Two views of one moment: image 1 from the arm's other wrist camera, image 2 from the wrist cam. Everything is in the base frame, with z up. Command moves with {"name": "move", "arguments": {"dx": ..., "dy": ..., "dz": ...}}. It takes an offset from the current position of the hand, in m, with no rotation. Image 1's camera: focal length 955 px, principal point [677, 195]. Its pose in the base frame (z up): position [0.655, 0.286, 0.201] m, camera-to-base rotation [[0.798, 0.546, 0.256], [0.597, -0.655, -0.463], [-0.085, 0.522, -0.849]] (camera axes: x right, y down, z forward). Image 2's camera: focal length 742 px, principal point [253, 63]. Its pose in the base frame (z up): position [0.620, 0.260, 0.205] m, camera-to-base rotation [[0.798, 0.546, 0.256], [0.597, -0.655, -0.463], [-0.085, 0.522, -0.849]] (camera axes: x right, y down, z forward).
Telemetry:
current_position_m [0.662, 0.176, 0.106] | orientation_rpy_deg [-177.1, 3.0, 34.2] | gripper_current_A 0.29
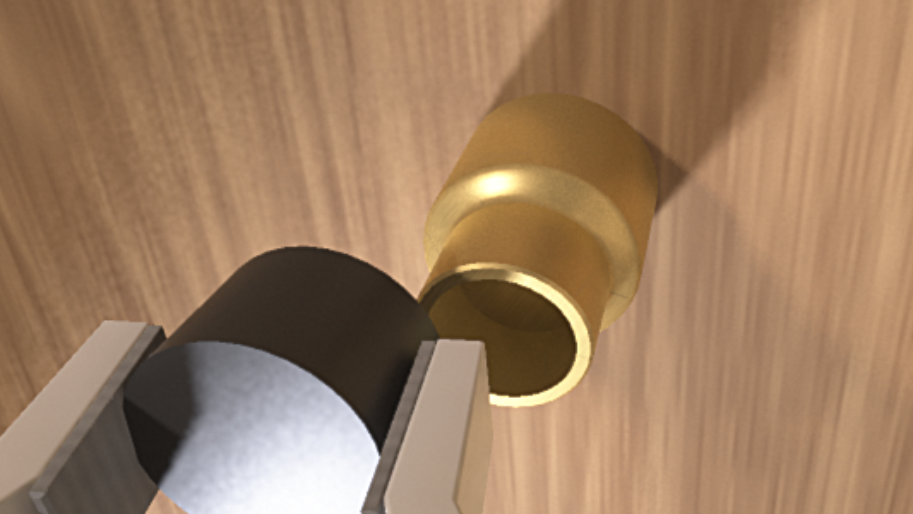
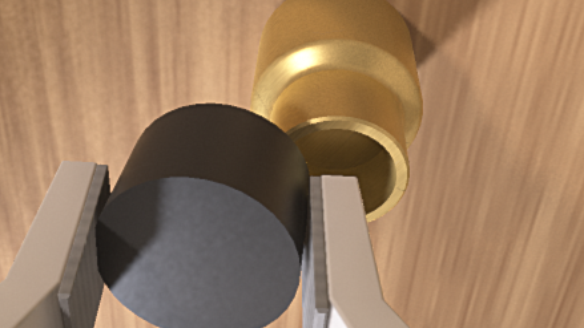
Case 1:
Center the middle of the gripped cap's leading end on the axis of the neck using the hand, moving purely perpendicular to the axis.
{"name": "move", "arguments": {"dx": 0.021, "dy": 0.009, "dz": 0.000}}
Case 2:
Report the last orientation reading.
[-177.1, 3.0, 34.2]
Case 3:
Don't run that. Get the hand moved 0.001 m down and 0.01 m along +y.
{"name": "move", "arguments": {"dx": 0.000, "dy": 0.010, "dz": -0.001}}
